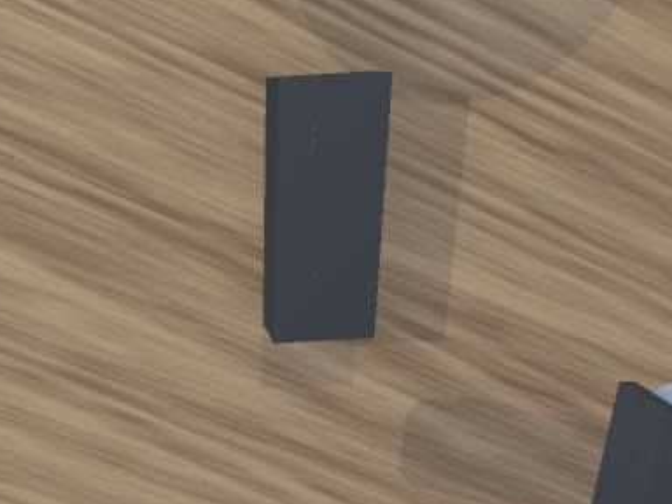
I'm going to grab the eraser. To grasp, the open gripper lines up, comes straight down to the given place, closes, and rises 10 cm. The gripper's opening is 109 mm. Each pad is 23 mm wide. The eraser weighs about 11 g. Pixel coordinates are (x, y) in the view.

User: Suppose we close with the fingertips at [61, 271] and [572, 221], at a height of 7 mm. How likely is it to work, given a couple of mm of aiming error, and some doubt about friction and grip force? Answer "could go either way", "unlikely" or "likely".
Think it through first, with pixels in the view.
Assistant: Way in: clear.
The fingers overlap it by 5 mm from their tips.
Width at the pads: 21 mm
Once gripped, the pads press on it head-on.
Weight: about 11 g
Center of mass: [321, 210], 7 mm horizontally from the middle of where it's gripped
The pads can hold that.
Answer: likely
